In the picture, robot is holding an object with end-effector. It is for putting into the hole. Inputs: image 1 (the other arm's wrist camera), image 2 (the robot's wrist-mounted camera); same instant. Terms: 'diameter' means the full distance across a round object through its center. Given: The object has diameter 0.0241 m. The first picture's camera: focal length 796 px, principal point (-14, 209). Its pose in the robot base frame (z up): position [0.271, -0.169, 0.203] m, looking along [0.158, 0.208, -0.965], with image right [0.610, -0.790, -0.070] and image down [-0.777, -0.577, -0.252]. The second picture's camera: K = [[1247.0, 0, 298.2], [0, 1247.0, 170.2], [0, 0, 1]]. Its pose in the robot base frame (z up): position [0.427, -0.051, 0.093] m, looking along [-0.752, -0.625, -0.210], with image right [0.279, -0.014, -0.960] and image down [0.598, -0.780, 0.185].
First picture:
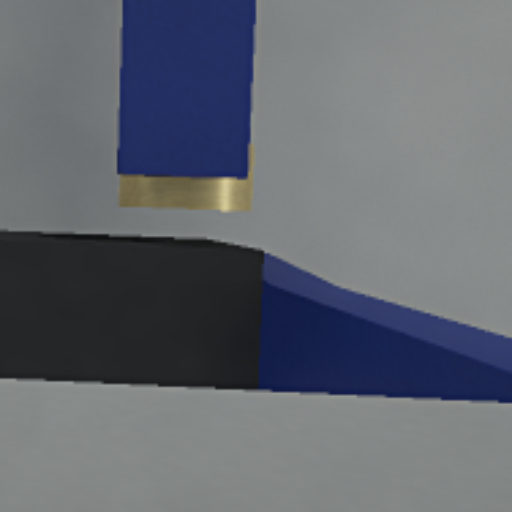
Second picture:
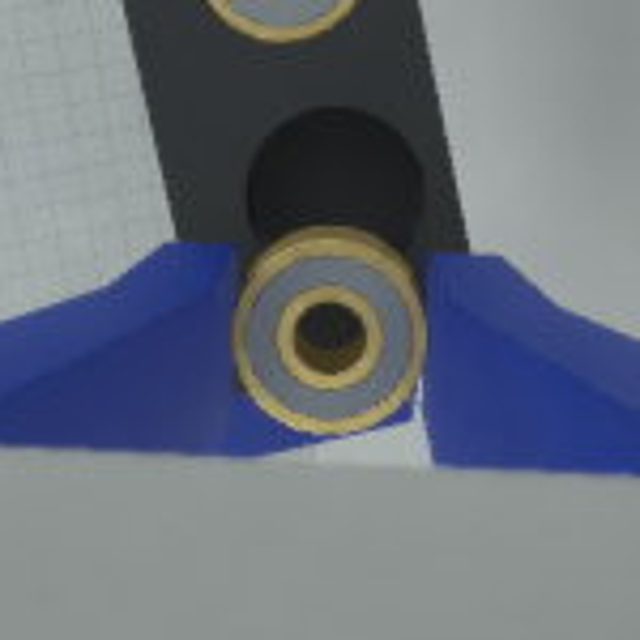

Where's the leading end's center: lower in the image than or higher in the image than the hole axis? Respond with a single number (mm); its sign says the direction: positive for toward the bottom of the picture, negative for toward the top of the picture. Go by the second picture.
15.0
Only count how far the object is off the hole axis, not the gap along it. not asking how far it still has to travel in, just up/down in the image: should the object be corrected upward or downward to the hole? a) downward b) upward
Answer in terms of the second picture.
b
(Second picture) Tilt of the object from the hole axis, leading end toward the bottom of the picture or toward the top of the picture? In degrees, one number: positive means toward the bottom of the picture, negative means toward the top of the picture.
0
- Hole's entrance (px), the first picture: (101, 237)
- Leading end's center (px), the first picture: (183, 208)
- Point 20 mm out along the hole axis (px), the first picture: (106, 133)
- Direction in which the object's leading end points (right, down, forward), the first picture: [-0.04, 1.00, 0.01]
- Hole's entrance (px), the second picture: (335, 196)
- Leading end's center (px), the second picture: (330, 316)
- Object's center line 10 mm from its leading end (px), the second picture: (329, 334)
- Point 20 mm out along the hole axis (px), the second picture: (334, 217)
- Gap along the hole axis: 6.2 mm
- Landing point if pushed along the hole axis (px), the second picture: (330, 306)
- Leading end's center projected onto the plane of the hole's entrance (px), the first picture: (182, 241)
